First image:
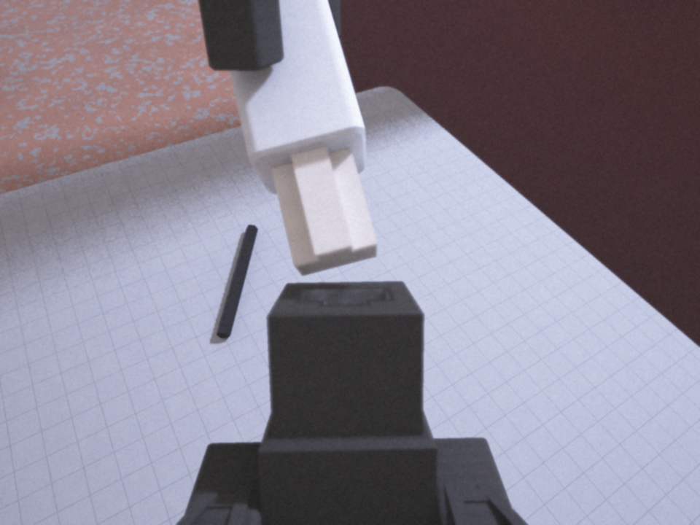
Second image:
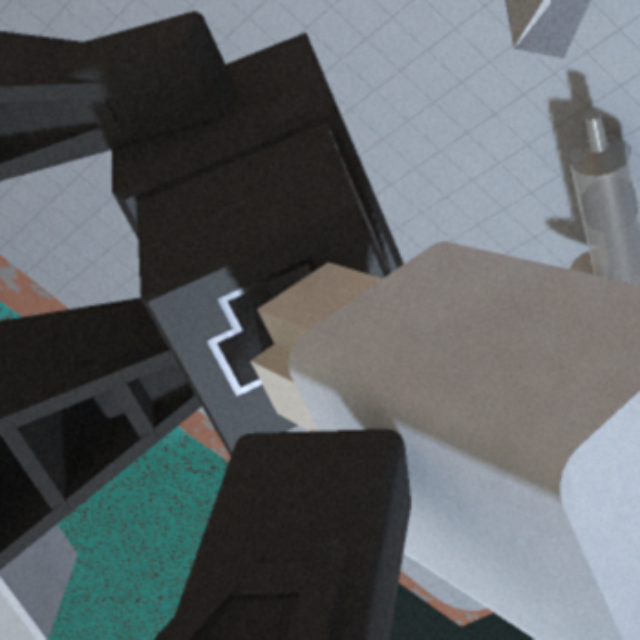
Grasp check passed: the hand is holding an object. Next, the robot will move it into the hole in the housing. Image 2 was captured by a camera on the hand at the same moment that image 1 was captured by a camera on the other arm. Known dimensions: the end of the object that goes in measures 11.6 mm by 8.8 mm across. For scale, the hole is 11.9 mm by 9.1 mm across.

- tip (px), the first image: [337, 261]
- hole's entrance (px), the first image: [345, 294]
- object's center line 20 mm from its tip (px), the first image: [306, 137]
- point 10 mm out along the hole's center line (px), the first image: [344, 221]
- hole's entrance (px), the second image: [293, 334]
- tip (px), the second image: [321, 344]
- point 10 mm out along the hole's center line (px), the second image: [311, 409]
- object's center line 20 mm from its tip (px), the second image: [447, 397]
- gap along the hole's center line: 4 mm
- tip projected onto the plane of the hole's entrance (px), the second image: [313, 315]
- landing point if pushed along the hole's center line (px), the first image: [338, 291]
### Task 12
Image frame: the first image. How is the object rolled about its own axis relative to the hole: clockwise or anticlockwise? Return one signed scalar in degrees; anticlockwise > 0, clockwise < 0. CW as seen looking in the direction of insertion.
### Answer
-1
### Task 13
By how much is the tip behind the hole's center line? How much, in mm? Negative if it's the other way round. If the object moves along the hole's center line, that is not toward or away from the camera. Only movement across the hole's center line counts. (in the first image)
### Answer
2
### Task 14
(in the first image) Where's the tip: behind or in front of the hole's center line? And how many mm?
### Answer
behind, 2 mm
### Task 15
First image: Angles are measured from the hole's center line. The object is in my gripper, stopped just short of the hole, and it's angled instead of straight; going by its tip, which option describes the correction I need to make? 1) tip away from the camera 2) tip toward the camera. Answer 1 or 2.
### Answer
1
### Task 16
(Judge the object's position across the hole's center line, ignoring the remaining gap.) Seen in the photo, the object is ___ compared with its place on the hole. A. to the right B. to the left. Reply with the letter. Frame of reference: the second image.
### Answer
A
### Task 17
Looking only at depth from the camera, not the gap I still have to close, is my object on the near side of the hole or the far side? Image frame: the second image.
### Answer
It's on the near side.
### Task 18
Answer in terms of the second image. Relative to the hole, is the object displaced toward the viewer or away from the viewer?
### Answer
Toward the viewer
